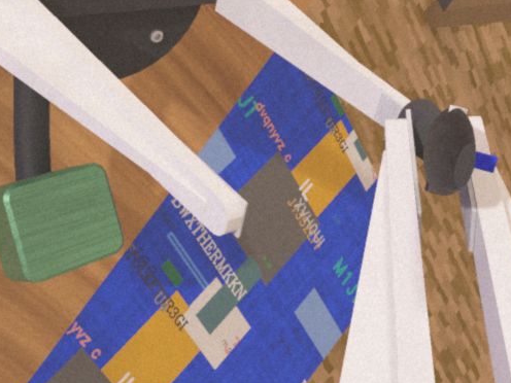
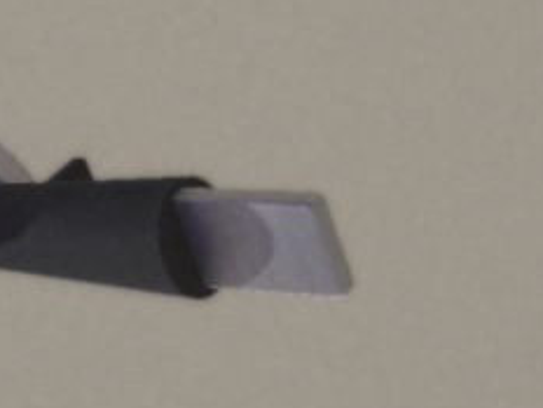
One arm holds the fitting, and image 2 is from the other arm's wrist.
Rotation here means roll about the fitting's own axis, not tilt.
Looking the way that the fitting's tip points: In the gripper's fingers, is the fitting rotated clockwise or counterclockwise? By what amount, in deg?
Clockwise, 17 degrees
